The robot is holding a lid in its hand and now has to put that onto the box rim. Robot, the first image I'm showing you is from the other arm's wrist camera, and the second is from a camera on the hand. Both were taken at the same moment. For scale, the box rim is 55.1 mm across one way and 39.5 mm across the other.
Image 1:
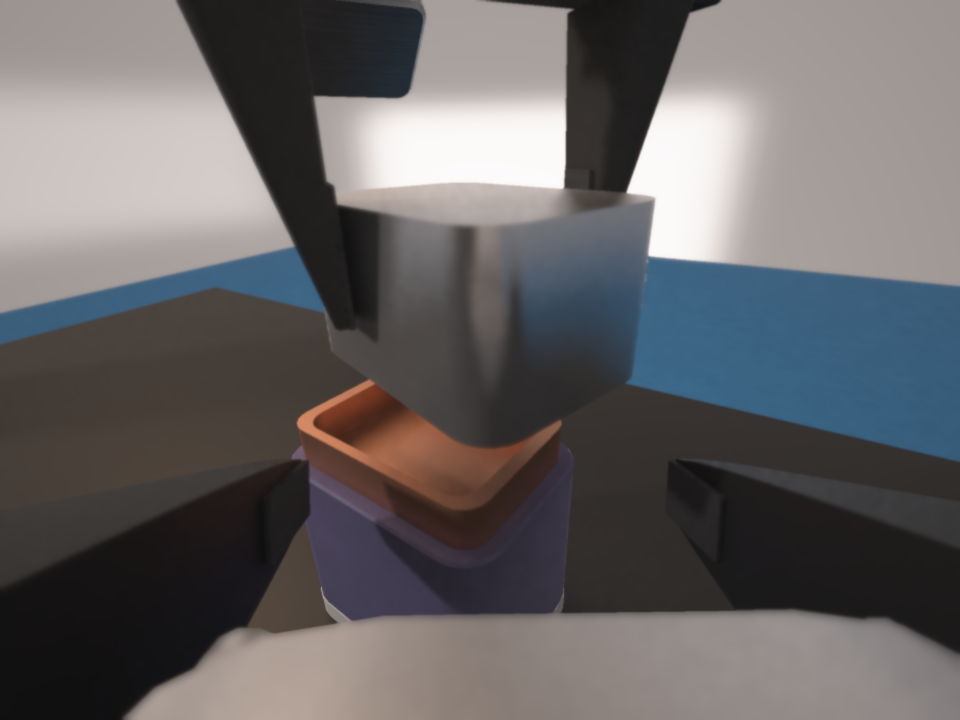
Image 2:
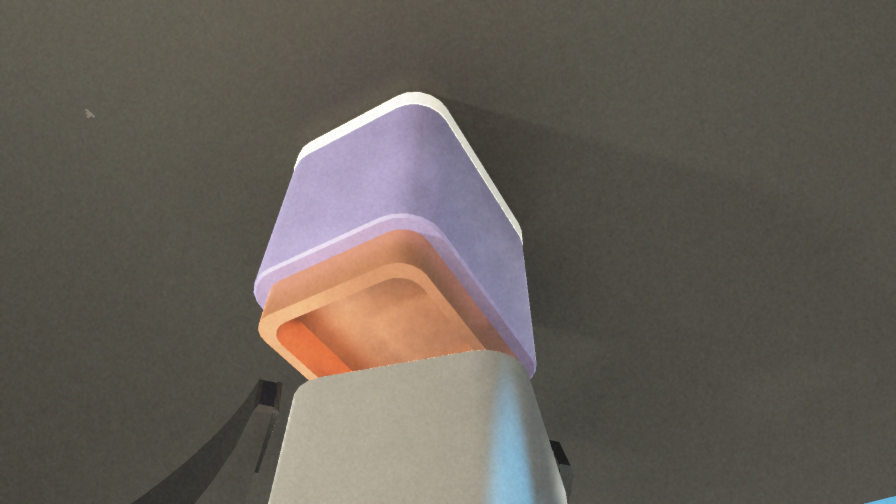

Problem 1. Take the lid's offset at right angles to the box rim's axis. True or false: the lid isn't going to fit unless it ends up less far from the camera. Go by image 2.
True
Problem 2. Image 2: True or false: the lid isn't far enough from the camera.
False
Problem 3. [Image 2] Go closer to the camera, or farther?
Closer.
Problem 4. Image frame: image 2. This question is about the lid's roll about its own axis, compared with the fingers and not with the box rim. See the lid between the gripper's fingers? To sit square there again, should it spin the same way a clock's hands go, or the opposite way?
It should spin the same way as a clock's hands, by 17°.
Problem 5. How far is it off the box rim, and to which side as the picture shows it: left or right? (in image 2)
9.8 mm to the right
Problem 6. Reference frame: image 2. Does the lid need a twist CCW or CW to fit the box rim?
It needs a 14° twist CCW.
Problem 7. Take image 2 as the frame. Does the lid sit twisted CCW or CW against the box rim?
It sits twisted 14° CW.
